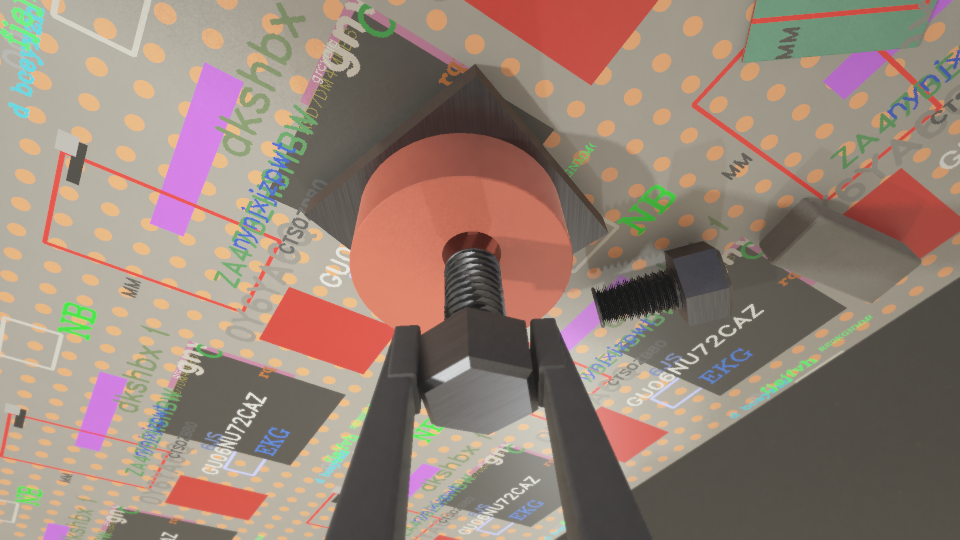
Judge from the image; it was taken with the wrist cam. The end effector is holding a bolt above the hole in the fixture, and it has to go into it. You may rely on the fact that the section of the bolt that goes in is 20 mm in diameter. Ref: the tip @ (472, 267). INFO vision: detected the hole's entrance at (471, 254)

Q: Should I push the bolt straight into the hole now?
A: Yes. It's lined up and straight, so slide it straight in.

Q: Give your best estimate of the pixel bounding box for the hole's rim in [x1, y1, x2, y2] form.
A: [442, 231, 501, 276]

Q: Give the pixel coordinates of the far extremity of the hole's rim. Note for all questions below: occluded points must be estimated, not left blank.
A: (472, 276)

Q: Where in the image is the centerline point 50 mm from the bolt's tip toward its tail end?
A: (479, 385)

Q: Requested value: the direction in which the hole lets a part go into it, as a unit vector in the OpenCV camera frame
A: [-0.05, -0.65, 0.76]

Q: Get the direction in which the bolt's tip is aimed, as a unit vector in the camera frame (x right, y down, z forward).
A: [-0.05, -0.65, 0.76]

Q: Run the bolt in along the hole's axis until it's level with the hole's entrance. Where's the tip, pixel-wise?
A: (471, 254)
